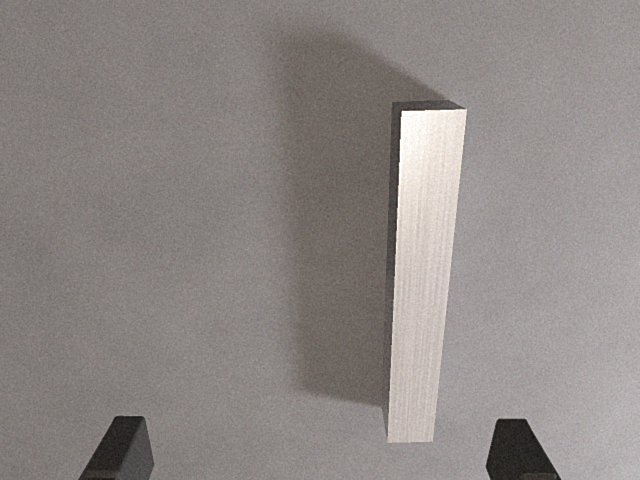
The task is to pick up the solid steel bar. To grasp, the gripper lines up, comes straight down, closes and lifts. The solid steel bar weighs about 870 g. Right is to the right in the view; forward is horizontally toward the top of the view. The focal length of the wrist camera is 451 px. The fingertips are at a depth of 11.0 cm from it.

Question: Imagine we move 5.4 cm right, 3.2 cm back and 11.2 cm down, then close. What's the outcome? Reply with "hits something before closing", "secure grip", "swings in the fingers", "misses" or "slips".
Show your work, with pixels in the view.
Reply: Open fingertips: (344, 301) and (510, 302)
Their height above the table: 1.1 cm
Way in: clear.
The fingers overlap it by 1.5 cm from their tips.
Width at the pads: 2.4 cm
Once gripped, the pads press on it head-on.
Weight: about 870 g
Center of mass: (414, 291), 0.8 cm horizontally from the middle of where it's gripped
The pads can hold that.
Answer: secure grip
